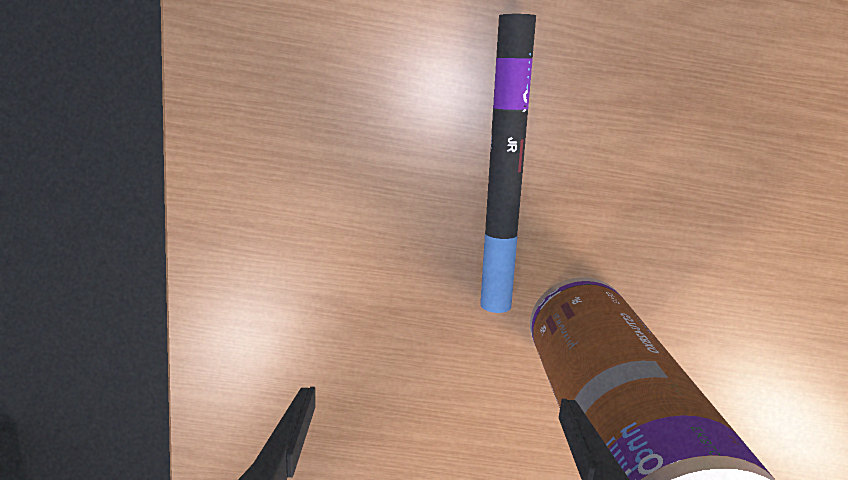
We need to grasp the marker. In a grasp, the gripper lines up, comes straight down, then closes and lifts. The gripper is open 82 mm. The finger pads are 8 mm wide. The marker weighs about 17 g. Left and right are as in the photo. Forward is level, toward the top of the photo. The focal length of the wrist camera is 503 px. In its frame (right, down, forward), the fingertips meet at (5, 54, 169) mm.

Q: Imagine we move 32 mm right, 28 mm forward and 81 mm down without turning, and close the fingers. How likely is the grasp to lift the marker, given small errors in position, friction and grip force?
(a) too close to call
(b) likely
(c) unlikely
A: c

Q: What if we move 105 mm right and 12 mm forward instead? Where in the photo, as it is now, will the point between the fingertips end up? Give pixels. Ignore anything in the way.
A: (758, 370)

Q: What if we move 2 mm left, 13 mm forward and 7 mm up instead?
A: (433, 381)
